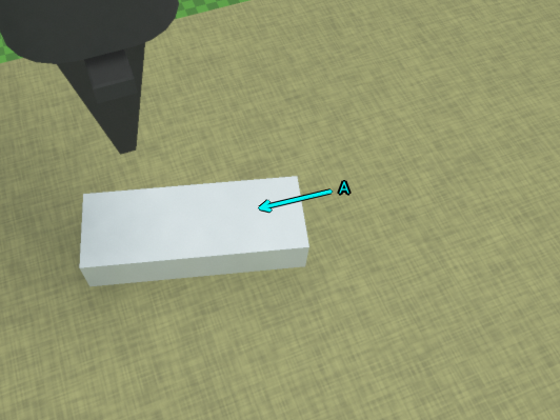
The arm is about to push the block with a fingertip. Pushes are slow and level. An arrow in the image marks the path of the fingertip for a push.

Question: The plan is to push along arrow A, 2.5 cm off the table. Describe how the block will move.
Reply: It slides along with almost no turn.
